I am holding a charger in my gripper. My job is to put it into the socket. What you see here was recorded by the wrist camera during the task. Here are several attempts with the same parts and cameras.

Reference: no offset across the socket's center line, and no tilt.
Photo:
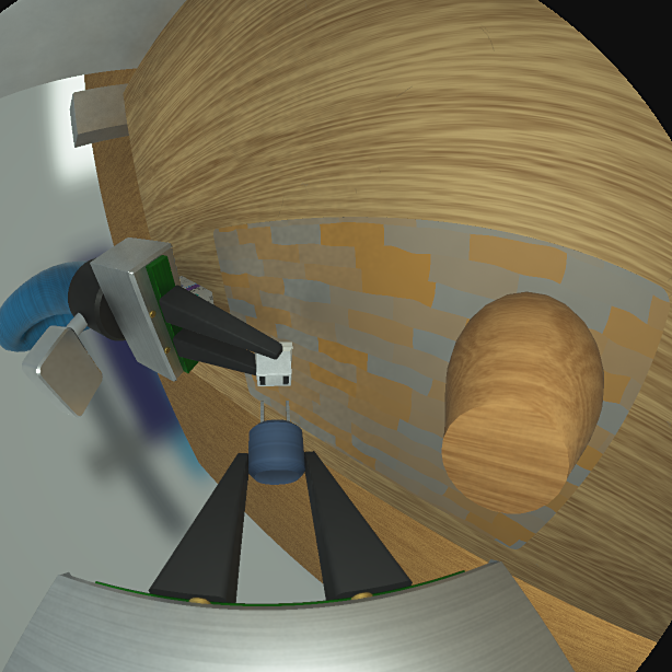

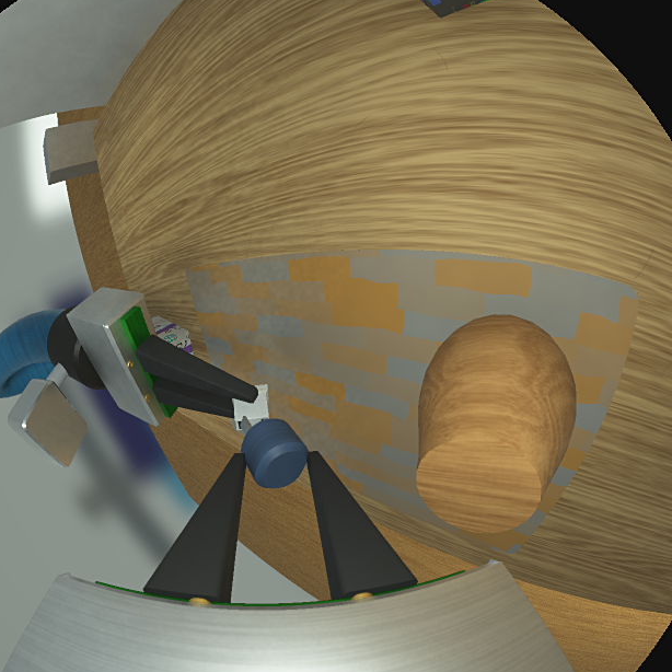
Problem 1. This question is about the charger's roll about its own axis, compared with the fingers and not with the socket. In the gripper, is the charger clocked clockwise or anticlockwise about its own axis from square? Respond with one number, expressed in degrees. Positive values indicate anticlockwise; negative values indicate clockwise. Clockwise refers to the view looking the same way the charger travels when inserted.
-23
